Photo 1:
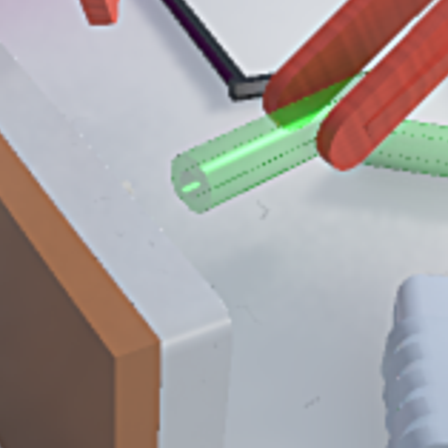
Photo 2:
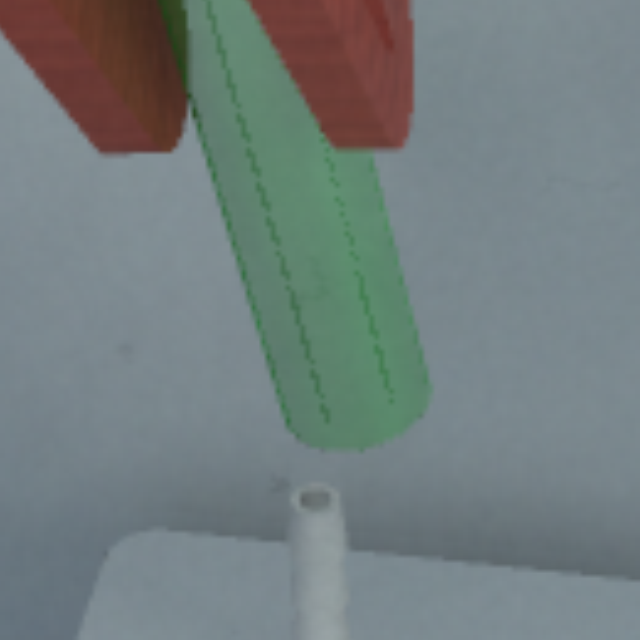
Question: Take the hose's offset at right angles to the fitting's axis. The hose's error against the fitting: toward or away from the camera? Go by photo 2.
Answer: Toward

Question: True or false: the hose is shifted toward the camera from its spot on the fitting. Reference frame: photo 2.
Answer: True

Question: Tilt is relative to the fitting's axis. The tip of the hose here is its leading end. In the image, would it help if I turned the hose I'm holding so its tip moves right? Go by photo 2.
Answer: No

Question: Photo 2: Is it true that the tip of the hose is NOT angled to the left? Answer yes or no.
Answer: yes

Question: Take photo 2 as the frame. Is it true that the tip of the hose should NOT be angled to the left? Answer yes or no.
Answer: no

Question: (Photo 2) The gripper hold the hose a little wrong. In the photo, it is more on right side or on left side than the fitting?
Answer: Right side

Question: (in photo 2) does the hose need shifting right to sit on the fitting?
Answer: no
